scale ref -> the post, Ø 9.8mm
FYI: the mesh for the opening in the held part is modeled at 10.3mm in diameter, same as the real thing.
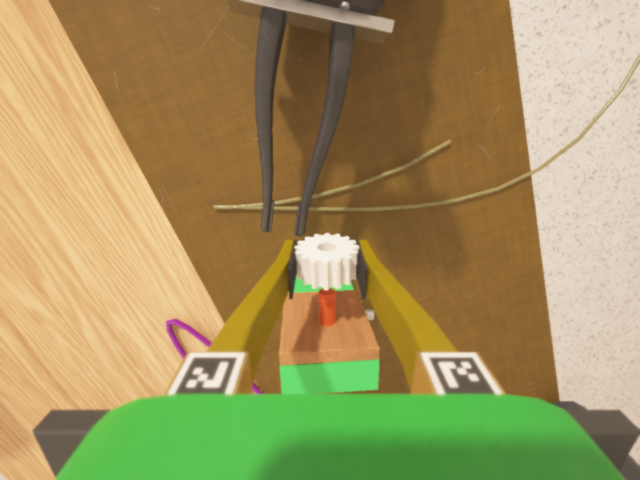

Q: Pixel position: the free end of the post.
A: (327, 291)
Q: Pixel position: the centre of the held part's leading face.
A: (327, 272)
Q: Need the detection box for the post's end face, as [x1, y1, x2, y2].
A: [318, 287, 335, 295]
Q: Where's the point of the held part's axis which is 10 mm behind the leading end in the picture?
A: (326, 256)
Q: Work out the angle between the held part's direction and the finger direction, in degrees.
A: 86
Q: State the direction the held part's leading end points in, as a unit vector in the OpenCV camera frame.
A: [0.03, 0.90, 0.44]
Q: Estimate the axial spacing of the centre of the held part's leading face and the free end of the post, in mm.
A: 13.1
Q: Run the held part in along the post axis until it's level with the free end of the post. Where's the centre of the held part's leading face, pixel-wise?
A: (327, 293)
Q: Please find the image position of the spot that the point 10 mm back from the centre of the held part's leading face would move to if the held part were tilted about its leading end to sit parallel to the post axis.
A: (326, 255)
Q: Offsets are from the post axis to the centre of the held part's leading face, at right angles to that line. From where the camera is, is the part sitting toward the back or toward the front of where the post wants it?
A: front
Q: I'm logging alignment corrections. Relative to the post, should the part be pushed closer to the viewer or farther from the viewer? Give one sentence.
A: It should be pushed farther from the viewer.
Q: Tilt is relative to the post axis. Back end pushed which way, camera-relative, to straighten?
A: Away from the camera.
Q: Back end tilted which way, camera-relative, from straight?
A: Toward the camera.
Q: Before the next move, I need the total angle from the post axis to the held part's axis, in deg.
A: 8
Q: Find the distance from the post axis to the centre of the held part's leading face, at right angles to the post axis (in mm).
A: 2.2
